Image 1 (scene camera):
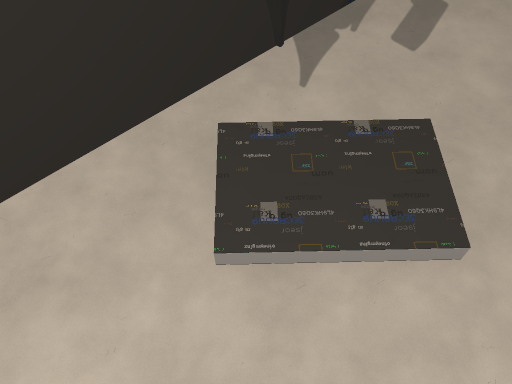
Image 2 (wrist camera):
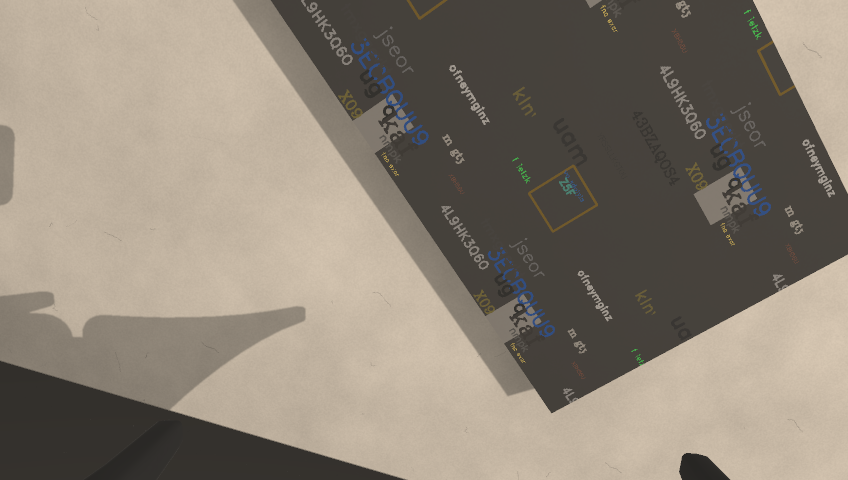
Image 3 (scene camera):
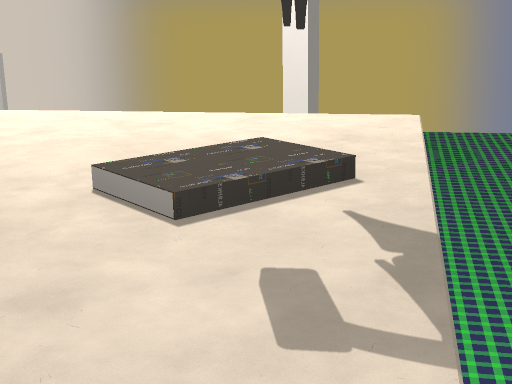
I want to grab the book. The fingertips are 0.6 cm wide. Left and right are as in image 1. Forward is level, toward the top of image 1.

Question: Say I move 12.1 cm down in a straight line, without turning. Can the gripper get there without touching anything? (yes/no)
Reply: no
